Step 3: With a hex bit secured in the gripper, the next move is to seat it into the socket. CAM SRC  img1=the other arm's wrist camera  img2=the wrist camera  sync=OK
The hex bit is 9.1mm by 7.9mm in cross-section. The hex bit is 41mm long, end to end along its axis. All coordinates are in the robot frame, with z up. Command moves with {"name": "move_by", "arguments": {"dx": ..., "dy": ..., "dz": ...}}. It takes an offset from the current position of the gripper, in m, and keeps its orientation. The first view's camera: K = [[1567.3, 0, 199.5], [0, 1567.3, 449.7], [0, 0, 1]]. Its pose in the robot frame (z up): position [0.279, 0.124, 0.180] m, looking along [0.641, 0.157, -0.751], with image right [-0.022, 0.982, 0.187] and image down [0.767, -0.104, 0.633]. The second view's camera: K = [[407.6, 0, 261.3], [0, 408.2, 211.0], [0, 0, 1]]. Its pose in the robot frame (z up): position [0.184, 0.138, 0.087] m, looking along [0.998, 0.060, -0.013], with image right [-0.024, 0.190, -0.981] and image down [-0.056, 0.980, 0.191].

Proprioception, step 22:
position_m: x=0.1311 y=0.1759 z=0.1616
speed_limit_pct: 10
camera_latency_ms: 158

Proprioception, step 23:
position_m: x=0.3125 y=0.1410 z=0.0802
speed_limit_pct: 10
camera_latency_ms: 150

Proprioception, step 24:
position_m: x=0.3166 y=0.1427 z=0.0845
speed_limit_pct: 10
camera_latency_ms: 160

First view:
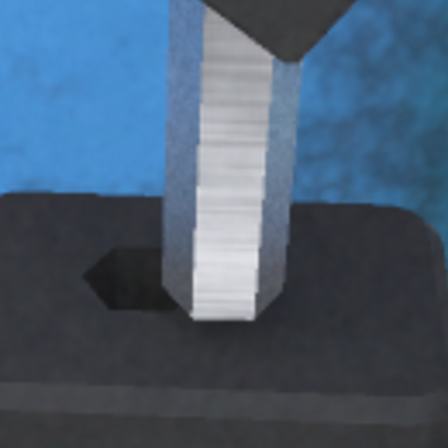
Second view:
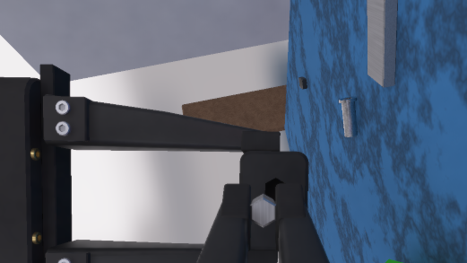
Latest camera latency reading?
160 ms
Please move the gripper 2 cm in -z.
{"name": "move_by", "arguments": {"dx": 0.0000, "dy": 0.0000, "dz": -0.0200}}
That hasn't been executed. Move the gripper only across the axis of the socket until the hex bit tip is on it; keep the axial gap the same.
{"name": "move_by", "arguments": {"dx": -0.0003, "dy": -0.0050, "dz": -0.0060}}
